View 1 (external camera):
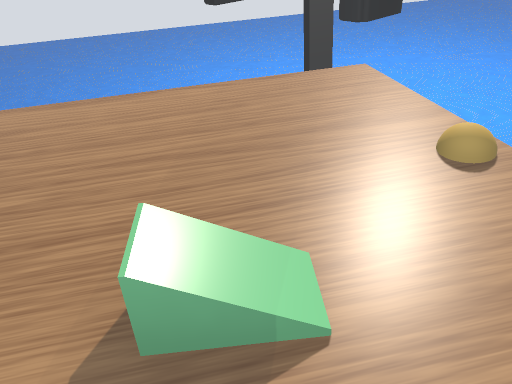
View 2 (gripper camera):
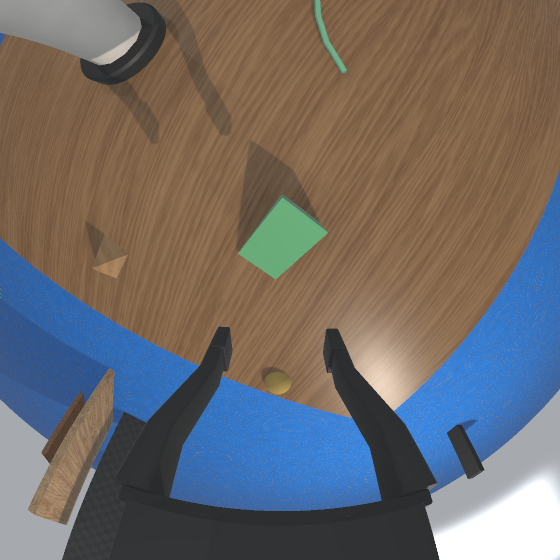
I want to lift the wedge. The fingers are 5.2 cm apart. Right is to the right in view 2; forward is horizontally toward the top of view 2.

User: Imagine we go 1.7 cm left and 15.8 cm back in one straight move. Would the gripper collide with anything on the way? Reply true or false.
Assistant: false
